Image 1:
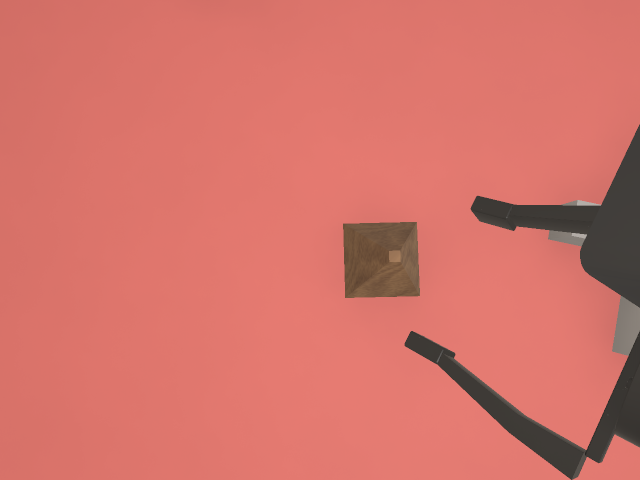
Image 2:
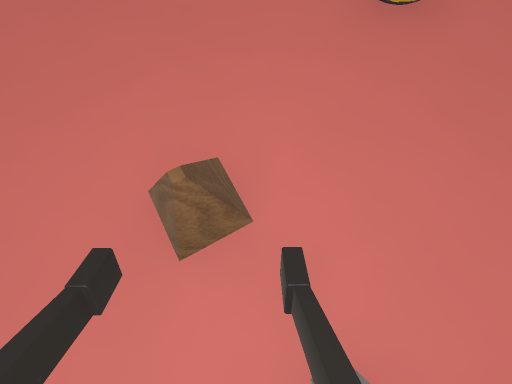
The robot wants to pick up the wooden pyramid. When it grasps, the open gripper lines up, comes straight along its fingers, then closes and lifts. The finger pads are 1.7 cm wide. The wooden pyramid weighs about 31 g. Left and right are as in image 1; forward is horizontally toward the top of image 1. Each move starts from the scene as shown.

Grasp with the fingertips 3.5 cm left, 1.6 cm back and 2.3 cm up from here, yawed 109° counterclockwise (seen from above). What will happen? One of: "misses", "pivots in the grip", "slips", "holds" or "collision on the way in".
misses

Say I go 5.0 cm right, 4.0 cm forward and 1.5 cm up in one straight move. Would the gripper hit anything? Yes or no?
No

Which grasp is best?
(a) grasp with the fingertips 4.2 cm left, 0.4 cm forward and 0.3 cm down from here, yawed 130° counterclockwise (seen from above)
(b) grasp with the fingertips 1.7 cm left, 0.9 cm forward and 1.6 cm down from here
(a)

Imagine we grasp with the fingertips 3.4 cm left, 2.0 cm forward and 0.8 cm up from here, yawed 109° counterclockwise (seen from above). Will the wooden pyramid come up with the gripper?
No

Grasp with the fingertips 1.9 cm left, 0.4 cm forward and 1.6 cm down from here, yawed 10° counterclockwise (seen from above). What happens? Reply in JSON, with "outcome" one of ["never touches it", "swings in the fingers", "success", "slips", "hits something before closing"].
{"outcome": "slips"}

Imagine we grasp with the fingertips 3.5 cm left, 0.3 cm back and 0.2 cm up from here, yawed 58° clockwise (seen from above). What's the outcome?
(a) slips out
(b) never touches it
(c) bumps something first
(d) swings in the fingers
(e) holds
a
